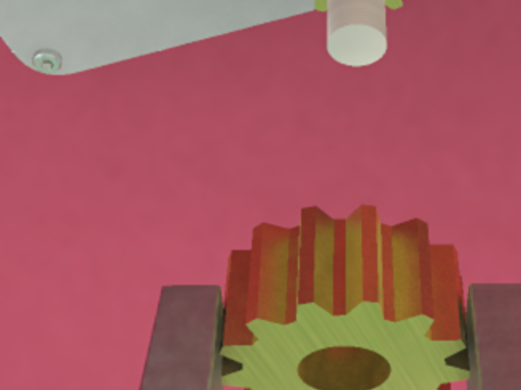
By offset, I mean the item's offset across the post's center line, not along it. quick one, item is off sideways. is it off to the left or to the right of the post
to the left

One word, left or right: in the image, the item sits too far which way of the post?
left

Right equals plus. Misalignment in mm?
-2 mm

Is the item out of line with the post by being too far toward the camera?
No
